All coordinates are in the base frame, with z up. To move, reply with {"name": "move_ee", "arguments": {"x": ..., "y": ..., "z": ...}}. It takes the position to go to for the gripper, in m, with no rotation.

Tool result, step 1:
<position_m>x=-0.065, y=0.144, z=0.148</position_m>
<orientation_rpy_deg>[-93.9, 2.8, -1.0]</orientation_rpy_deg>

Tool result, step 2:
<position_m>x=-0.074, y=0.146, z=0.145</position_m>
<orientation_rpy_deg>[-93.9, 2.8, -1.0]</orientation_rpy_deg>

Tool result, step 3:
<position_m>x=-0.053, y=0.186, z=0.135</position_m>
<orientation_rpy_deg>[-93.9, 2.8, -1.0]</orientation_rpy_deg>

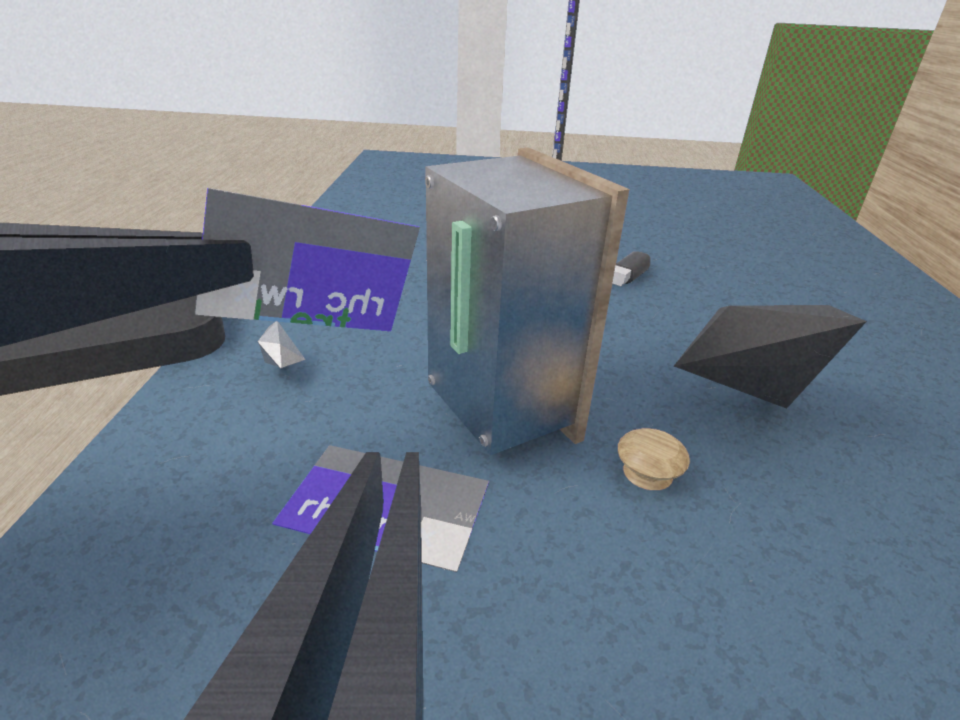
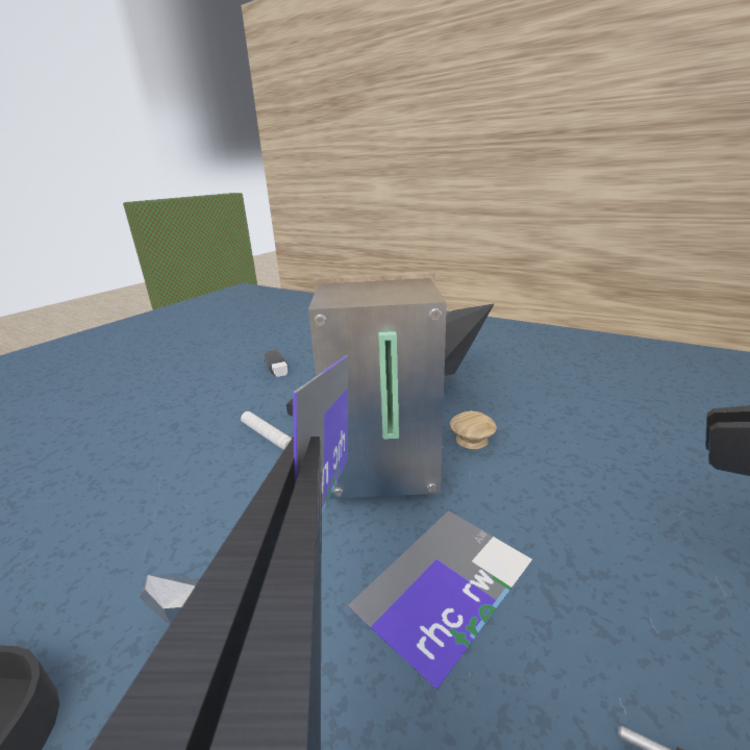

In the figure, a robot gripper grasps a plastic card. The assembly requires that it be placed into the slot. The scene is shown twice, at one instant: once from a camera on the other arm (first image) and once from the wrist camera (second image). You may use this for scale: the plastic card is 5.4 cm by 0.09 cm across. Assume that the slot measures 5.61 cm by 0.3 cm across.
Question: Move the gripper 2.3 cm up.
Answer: {"name": "move_ee", "arguments": {"x": -0.053, "y": 0.186, "z": 0.158}}

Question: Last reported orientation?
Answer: [-93.9, 2.8, -1.0]
